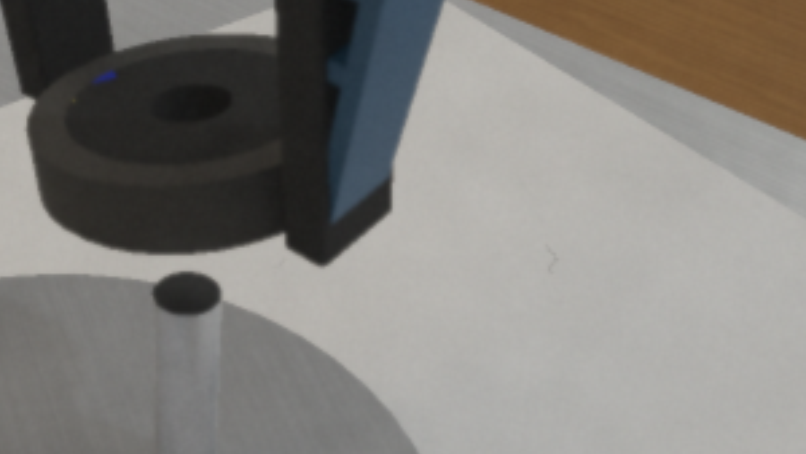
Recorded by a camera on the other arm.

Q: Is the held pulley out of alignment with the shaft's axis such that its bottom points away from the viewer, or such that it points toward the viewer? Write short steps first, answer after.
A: Bottom at (198, 172)
10 mm back along its center line: (190, 100)
If it were straight, that would be at (199, 104)
The difference has a component of 5.0 px away from the viewer
At about 4.4 px/mm, that's 5.0 / 4.4 = 1.1 mm
Its upper end leans asin(1.1 / 10) = 6° that way, so its bottom points toward the viewer
=> toward
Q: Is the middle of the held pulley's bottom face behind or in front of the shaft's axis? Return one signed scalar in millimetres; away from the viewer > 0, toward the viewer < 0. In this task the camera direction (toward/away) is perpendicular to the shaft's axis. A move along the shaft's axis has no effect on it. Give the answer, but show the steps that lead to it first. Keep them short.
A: Bottom at (198, 172), shaft at (187, 293)
Gap along the axis ≈ 18.9 mm
Pushed straight on, it lands at (196, 287)
Its miss has a component of 6.5 px away from the viewer
Scale that way ≈ 4.53 px/mm
Offset = 6.5 / 4.53 = 1.4 mm
=> 1.4
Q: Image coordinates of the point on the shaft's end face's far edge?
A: (187, 271)
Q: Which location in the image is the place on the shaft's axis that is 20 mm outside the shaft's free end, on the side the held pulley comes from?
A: (188, 172)
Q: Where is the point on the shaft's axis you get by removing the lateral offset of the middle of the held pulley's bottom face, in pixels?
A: (188, 179)
